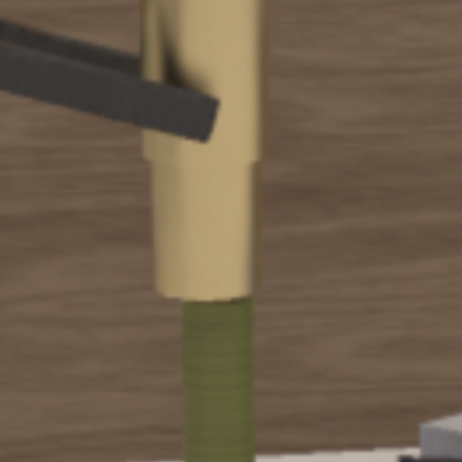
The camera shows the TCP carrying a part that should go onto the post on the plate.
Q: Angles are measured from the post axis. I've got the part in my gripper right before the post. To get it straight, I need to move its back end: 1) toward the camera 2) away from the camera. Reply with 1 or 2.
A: 2
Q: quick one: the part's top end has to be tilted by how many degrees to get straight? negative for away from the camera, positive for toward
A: -8°
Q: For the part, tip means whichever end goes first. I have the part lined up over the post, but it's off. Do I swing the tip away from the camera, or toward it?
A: Toward the camera.
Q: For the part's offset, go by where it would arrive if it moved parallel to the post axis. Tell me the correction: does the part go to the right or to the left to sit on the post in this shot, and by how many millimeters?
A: To the right, 1.5 millimeters
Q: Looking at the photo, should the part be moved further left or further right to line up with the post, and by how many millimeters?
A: Further right, 1.5 mm
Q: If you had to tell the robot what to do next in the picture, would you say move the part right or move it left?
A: I'd say move it right.
